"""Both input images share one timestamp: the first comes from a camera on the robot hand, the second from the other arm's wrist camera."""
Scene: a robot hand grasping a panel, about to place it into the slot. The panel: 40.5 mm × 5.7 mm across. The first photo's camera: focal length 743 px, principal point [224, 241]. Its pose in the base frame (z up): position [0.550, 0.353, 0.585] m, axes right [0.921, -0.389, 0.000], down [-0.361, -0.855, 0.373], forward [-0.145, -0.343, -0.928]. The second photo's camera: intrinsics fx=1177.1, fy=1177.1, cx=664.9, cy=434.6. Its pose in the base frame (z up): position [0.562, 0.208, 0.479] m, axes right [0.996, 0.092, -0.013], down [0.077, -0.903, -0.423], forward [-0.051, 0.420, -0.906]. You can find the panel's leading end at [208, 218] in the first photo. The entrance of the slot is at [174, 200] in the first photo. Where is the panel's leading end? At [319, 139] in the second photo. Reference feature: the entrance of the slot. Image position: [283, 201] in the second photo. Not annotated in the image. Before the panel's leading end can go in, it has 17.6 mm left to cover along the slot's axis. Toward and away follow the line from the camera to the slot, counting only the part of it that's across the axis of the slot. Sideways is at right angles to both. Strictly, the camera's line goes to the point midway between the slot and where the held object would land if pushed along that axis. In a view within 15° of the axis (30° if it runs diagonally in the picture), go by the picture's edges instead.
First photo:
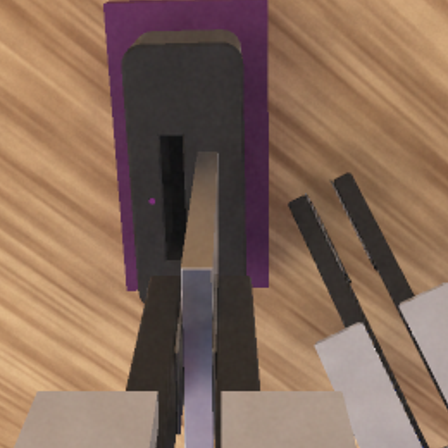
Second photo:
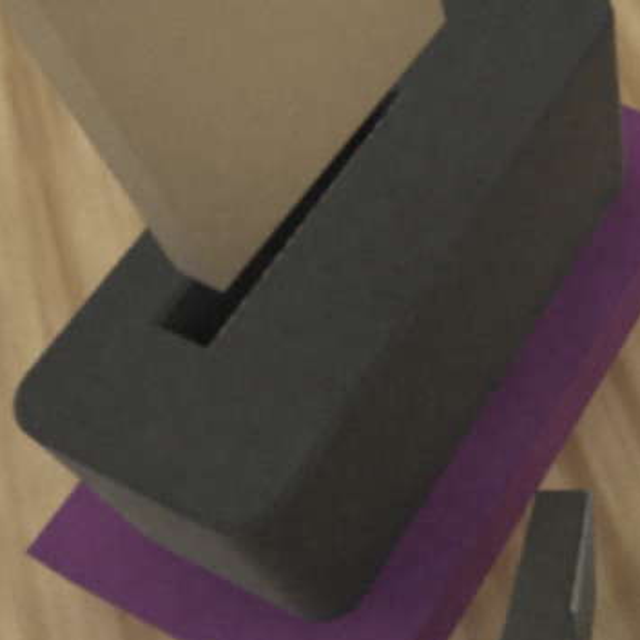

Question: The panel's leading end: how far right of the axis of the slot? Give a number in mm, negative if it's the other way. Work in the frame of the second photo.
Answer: 6.5
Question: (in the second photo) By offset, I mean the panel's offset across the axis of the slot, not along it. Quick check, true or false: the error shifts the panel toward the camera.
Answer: True
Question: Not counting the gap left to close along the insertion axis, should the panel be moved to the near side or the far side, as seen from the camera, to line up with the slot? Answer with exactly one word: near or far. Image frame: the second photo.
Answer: far
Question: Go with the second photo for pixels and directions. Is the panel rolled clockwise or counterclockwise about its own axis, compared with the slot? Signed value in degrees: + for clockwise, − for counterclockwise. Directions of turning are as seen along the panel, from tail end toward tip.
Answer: 1
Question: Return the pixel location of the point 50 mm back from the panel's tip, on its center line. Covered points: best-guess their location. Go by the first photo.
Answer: [203, 290]
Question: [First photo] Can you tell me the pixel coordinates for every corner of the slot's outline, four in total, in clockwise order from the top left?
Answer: [159, 135], [182, 135], [187, 260], [166, 261]
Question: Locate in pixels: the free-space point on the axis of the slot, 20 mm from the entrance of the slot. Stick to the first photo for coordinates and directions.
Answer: [169, 222]
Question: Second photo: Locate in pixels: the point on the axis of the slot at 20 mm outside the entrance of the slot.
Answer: [226, 87]
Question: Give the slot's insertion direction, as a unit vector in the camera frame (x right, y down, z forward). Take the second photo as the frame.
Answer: [0.01, 0.42, 0.91]
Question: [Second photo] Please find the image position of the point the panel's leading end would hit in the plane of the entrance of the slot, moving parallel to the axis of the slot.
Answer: [360, 235]
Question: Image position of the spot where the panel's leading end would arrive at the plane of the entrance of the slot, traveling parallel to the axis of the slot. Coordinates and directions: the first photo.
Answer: [209, 199]
